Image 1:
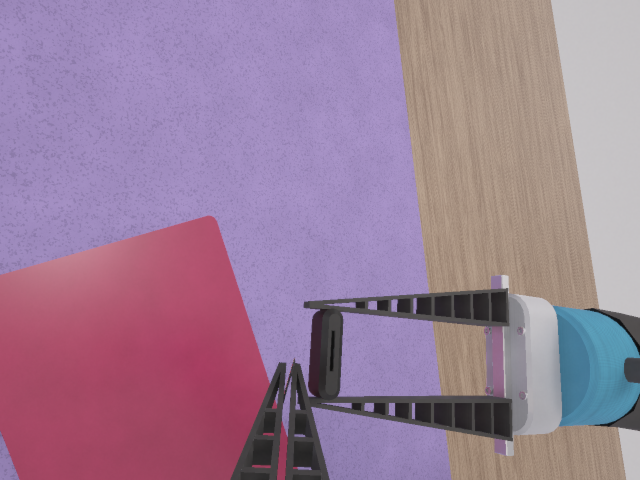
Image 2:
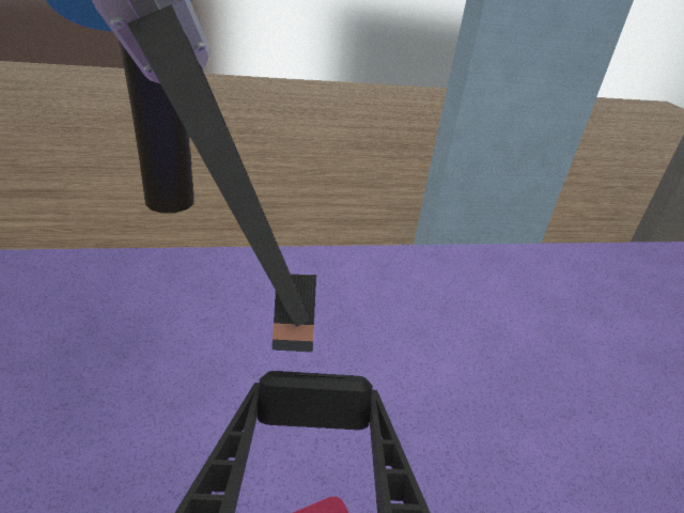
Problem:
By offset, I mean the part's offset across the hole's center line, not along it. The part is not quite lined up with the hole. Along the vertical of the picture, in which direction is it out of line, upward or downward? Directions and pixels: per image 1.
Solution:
Downward
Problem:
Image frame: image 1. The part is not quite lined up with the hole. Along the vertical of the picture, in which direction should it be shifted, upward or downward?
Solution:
Upward
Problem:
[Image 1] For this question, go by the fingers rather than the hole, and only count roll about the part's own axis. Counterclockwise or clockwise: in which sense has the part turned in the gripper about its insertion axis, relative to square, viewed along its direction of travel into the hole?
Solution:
Clockwise
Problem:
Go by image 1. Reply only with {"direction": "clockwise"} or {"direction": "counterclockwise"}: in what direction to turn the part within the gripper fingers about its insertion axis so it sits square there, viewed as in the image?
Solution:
{"direction": "counterclockwise"}
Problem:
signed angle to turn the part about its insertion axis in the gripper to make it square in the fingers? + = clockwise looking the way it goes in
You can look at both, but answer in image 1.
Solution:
-12°
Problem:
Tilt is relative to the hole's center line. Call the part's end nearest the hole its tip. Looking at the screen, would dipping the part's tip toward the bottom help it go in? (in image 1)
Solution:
Yes
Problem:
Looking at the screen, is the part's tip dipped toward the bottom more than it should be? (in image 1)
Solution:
No
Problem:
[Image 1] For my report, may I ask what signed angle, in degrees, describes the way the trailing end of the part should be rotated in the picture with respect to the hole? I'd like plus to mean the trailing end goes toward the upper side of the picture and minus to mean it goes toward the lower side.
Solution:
+3°
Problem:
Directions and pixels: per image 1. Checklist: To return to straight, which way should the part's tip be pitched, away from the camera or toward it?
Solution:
The tip should be pitched 16° toward the camera.
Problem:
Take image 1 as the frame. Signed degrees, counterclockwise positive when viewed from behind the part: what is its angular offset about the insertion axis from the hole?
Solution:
-12
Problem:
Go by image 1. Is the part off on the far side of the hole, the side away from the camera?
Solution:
No
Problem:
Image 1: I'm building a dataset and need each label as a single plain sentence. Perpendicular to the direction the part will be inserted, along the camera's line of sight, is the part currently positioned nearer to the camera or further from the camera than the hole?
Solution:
It is positioned nearer to the camera.
